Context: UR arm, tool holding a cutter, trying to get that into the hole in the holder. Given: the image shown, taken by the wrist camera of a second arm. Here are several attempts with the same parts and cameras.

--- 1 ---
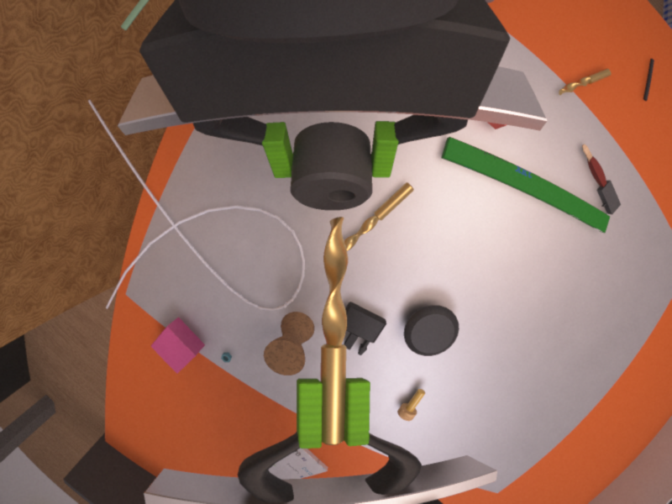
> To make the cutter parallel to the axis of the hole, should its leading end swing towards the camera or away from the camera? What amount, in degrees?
away, 3.2°

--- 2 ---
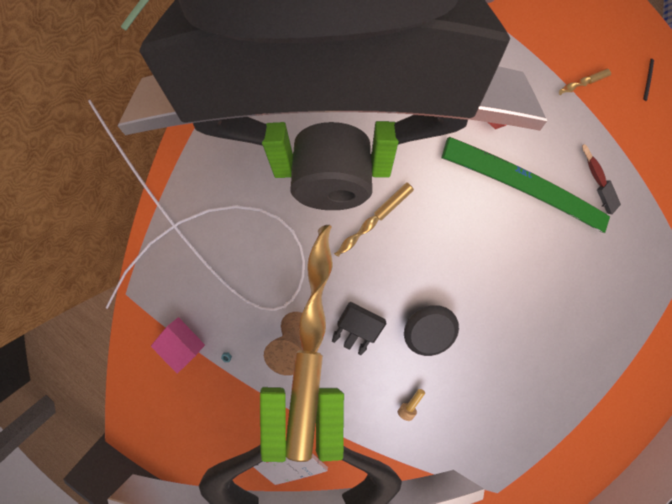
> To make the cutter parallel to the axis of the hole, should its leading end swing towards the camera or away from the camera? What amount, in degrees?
towards, 7.7°

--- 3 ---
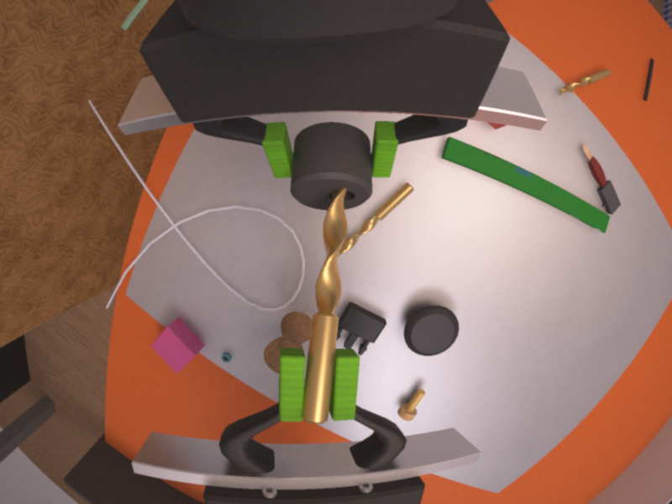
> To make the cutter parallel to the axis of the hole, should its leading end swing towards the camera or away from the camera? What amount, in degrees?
towards, 0.9°

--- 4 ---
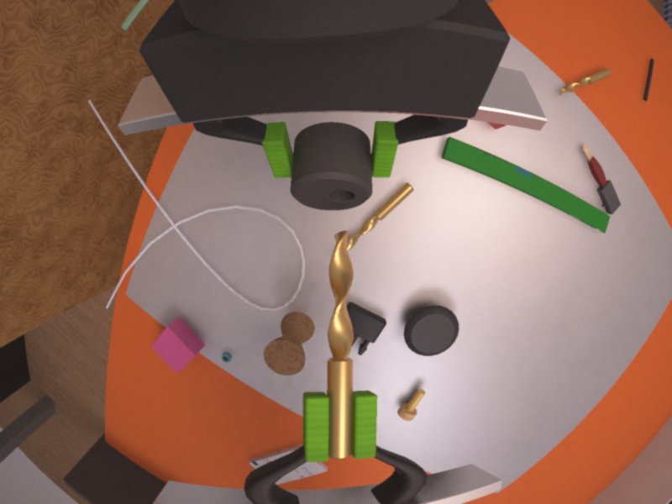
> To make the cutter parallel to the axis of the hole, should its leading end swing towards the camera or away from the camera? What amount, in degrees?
0.0°
